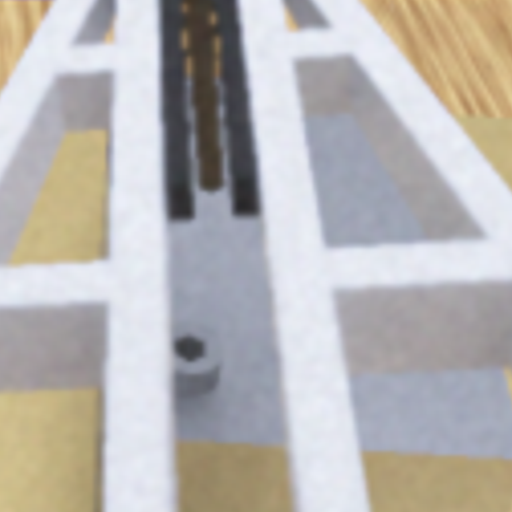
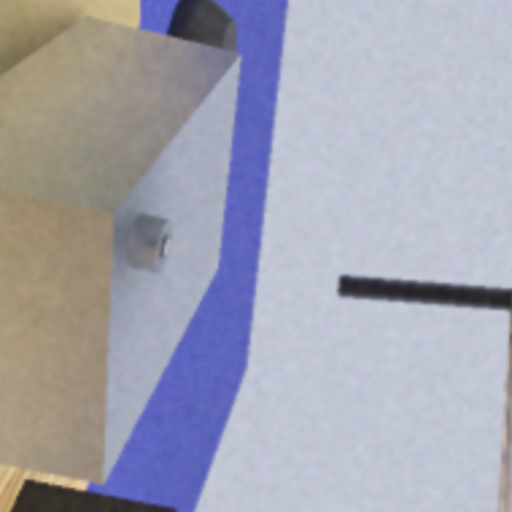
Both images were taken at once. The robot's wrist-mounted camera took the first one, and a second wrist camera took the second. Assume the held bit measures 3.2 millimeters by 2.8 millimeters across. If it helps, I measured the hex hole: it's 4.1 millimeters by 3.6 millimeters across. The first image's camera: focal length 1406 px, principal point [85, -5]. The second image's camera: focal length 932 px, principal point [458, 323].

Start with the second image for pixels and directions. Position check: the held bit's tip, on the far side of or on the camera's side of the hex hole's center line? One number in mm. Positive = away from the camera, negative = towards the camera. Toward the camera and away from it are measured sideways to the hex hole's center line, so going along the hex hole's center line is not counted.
0.0
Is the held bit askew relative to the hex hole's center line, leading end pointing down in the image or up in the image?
down
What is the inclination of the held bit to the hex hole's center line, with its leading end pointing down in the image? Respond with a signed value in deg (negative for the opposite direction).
8
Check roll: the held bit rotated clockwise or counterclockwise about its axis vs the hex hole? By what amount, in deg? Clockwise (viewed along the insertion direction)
Can't tell exactly from this view: probably between 30° clockwise and 13° counterclockwise. I'd look again from closer, or from another side.
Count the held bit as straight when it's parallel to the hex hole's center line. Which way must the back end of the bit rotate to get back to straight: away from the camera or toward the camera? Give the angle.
Away from the camera, 4°
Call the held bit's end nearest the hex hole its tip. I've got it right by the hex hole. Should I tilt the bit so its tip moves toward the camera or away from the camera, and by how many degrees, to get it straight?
Tip toward the camera, 4°
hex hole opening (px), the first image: [189, 346]
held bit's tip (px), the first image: [211, 184]
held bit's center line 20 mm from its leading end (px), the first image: [200, 28]
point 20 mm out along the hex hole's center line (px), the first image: [206, 218]
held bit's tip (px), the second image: [338, 285]
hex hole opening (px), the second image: [164, 246]
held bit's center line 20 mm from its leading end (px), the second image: [478, 297]
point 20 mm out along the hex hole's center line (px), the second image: [304, 278]
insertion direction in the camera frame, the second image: [-0.97, -0.22, -0.09]
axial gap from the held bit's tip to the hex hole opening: 24.9 mm
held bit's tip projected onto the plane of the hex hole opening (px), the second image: [164, 247]
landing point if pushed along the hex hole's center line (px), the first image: [189, 346]
